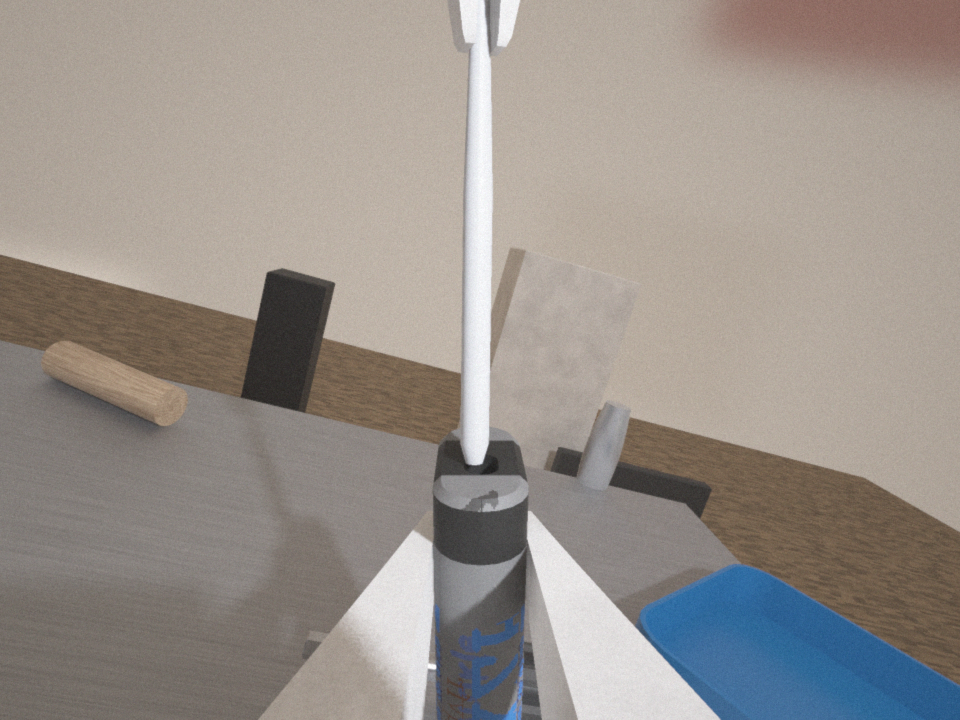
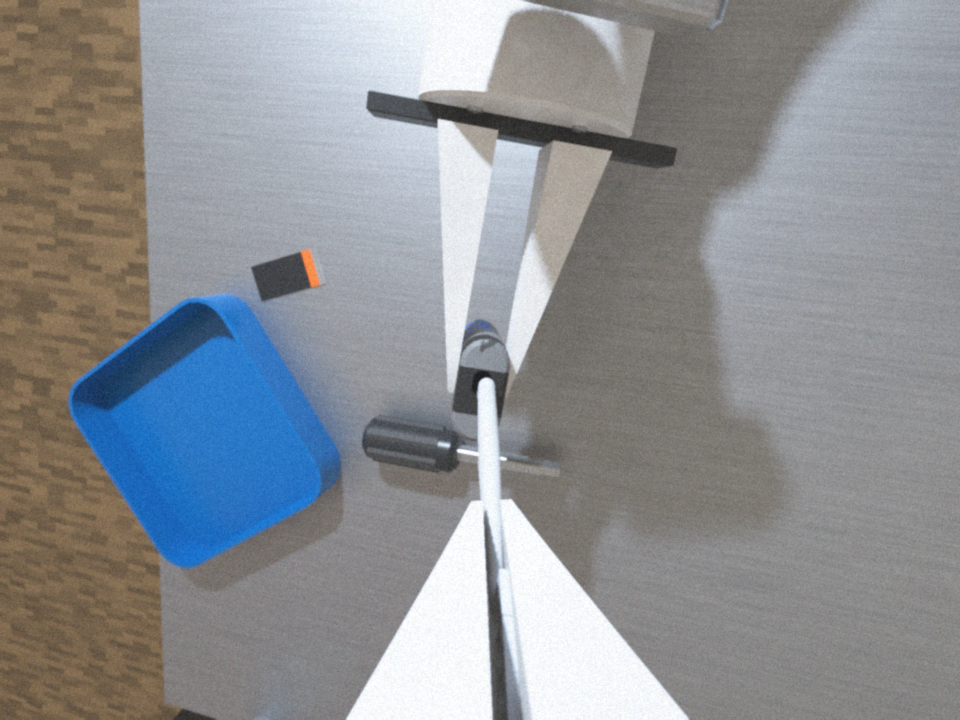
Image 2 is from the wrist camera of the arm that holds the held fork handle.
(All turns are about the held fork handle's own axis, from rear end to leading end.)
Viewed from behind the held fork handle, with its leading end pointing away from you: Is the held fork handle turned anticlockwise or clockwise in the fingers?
clockwise

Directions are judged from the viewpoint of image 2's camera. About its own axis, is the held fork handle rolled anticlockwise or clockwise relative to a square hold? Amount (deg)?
clockwise, 11°

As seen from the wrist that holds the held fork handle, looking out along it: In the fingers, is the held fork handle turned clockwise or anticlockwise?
clockwise

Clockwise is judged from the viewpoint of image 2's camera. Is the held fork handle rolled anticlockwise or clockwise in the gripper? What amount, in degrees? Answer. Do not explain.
clockwise, 11°
